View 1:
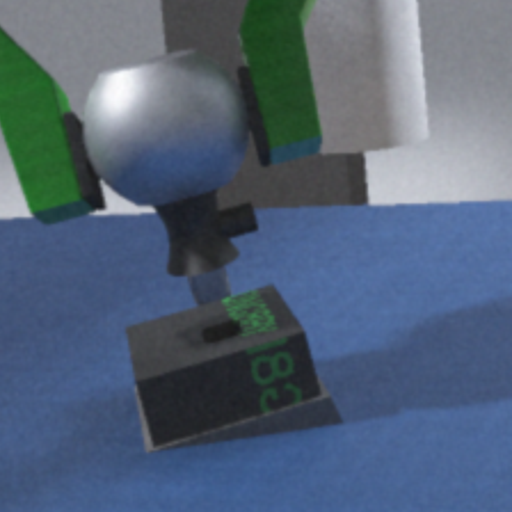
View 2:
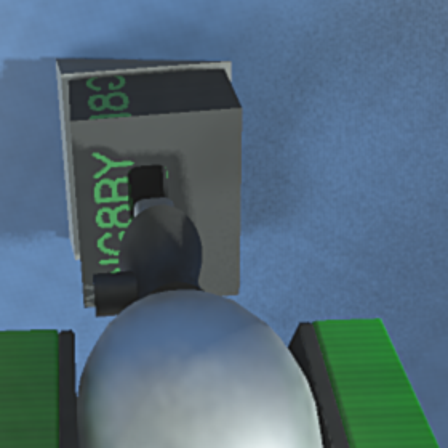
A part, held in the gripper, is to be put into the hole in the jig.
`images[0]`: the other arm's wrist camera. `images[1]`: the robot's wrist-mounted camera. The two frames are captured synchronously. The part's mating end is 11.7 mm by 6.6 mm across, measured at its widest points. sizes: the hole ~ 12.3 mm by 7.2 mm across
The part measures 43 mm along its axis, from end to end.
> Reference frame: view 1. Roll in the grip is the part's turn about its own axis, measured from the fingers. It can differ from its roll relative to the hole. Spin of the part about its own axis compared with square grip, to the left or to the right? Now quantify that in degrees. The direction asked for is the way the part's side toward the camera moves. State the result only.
4 degrees right
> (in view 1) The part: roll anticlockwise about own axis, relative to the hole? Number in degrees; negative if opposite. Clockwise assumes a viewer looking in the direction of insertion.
0
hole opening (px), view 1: (222, 331)
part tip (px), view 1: (212, 295)
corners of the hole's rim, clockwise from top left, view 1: (199, 329), (237, 318), (245, 333), (205, 345)
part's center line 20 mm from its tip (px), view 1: (182, 187)
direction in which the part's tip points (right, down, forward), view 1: [0.24, 0.96, 0.13]
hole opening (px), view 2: (148, 194)
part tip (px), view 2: (154, 225)
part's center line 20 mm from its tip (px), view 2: (177, 345)
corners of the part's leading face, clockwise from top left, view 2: (134, 200), (172, 196), (173, 250), (136, 253)
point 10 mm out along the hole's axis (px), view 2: (157, 241)
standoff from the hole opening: 7 mm
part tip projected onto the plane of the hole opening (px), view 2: (148, 194)
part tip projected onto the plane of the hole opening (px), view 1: (221, 331)
